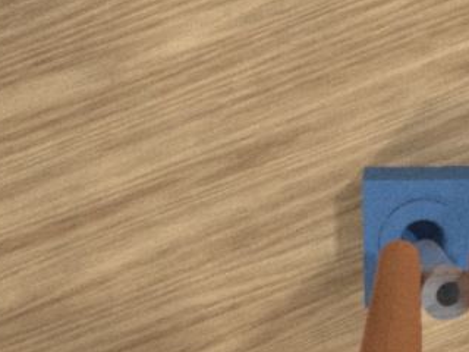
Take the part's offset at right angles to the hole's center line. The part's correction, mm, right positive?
0.9 mm
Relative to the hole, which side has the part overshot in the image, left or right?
Left
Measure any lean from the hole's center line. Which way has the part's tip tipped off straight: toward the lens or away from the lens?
Toward the lens, by 3°.
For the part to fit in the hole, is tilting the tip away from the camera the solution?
Yes
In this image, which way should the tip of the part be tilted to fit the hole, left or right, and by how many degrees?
Right, 9 degrees
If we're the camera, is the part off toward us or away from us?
away from us
